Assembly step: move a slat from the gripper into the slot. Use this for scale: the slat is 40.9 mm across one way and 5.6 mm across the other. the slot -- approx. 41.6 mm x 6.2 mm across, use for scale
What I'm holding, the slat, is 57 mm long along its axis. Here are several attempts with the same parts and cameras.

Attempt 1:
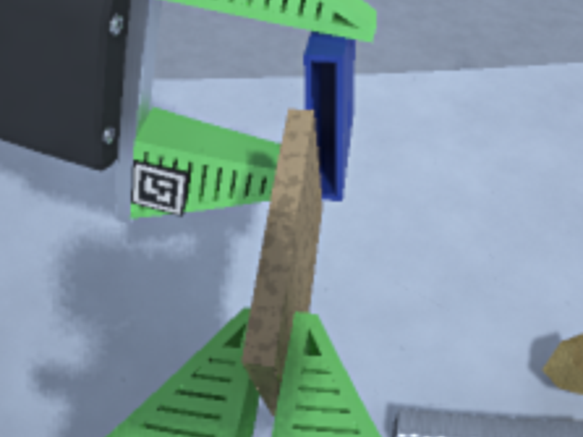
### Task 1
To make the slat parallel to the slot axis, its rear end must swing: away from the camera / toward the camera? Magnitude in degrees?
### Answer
19° toward
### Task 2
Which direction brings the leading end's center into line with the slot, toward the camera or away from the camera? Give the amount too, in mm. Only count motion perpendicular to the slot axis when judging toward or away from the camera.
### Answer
1.0 mm away
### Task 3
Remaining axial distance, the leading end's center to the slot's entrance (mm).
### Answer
15.5 mm

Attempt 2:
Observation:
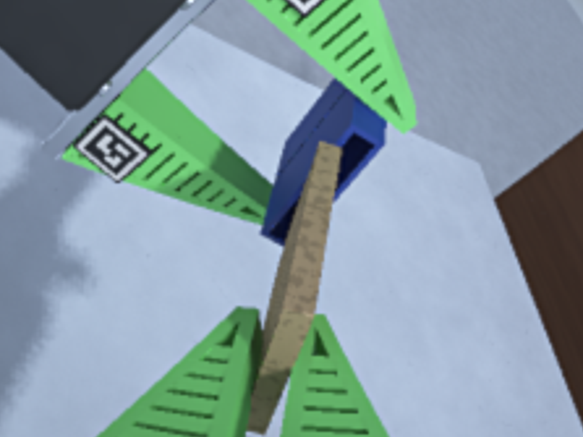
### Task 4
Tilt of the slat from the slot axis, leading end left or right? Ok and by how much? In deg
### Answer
1° right
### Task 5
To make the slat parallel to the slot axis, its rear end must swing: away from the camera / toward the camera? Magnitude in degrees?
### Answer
4° away
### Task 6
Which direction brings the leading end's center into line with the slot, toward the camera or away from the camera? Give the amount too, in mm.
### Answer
3.6 mm toward
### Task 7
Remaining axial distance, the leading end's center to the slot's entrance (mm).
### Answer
2.5 mm

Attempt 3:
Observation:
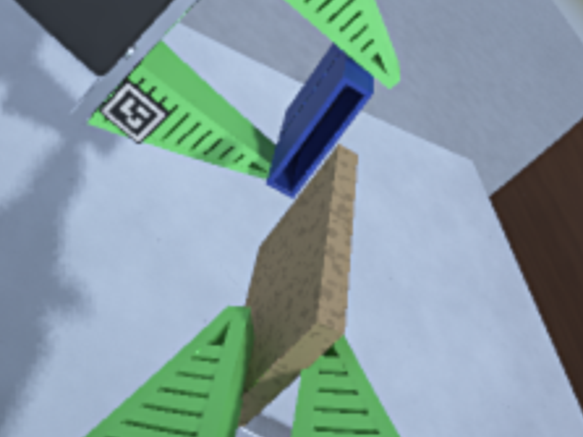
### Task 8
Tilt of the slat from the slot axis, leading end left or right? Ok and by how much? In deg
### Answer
0°
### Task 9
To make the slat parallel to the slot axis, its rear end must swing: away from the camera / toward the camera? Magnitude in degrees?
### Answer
0°
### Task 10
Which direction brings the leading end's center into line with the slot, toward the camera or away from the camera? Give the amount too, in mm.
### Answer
0.0 mm
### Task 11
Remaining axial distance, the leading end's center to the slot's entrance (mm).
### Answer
29.4 mm

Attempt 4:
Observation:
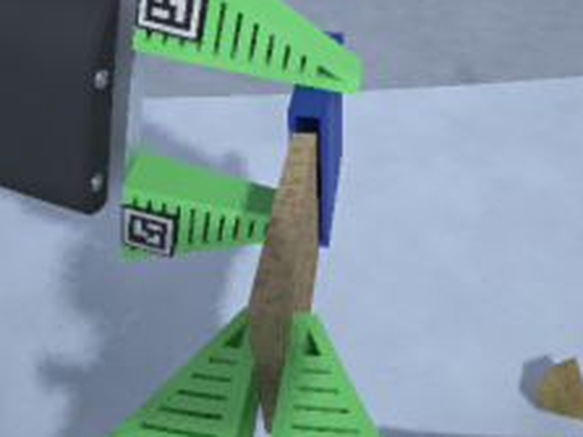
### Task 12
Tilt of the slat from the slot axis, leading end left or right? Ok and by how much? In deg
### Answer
0°
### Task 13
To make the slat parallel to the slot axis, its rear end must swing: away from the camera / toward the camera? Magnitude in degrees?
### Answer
0°
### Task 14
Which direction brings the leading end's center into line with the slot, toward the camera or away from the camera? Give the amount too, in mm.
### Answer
0.0 mm
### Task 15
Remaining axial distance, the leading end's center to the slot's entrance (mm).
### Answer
6.4 mm

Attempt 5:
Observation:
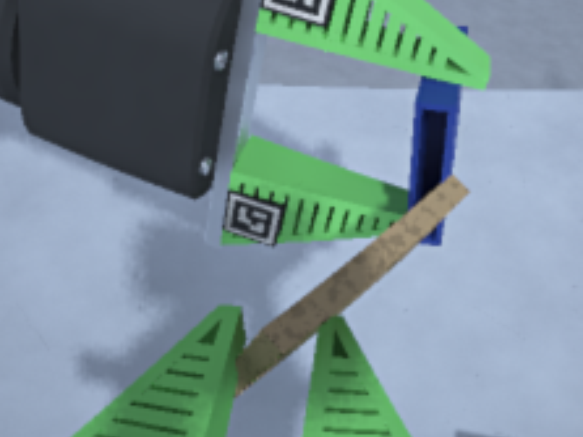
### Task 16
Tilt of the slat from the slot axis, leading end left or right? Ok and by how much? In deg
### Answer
28° right
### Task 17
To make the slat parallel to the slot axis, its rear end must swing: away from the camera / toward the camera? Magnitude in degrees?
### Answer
4° toward
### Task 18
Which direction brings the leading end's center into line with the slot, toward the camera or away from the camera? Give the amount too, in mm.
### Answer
3.7 mm toward
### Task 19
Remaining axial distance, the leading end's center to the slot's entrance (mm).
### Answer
12.8 mm

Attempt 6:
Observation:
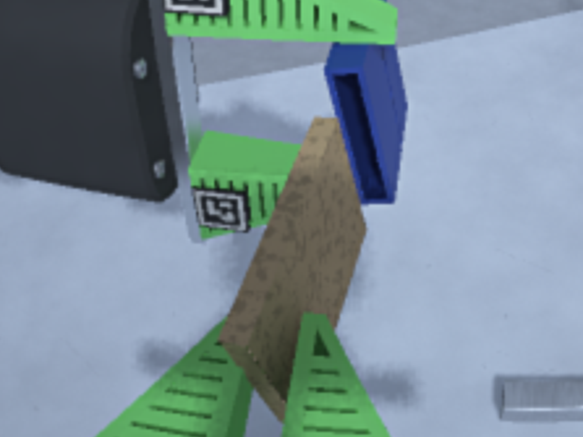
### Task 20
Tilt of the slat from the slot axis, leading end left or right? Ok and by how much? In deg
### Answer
5° right
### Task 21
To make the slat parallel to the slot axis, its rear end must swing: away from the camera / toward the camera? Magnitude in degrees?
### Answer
9° toward
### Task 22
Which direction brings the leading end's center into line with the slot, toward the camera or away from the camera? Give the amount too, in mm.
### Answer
0.9 mm toward
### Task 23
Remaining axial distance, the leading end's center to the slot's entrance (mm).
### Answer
13.6 mm

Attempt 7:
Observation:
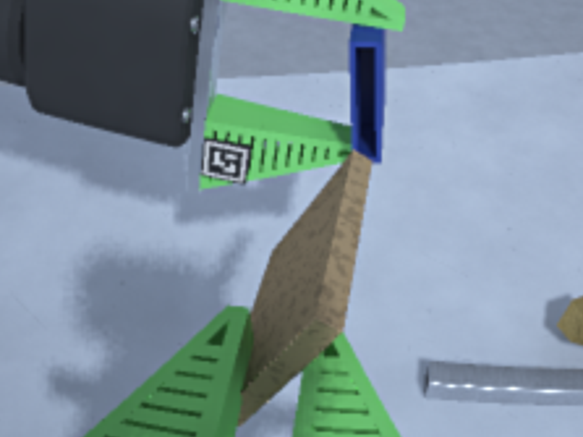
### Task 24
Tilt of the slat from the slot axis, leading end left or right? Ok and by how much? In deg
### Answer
3° right
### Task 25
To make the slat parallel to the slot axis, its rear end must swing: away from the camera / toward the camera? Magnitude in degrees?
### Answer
4° away
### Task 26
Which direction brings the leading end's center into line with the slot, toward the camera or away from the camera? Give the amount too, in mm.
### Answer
1.3 mm toward
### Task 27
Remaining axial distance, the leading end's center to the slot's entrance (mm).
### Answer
51.6 mm

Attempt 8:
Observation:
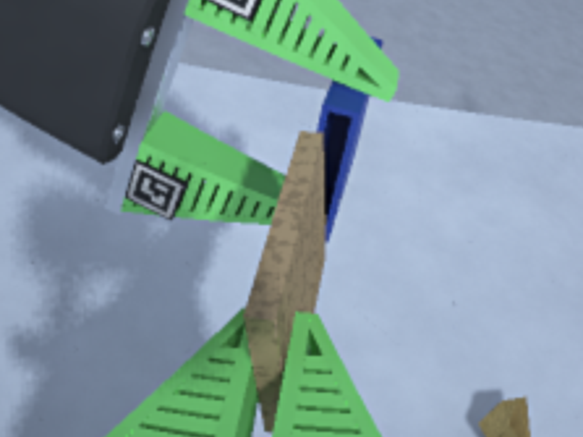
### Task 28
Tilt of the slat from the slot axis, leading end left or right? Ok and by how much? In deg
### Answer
4° left
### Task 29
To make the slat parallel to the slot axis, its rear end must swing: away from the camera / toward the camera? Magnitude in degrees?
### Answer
2° toward
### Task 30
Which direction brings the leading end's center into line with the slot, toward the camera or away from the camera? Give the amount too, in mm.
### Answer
1.9 mm away
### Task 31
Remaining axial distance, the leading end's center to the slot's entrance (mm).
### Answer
11.8 mm
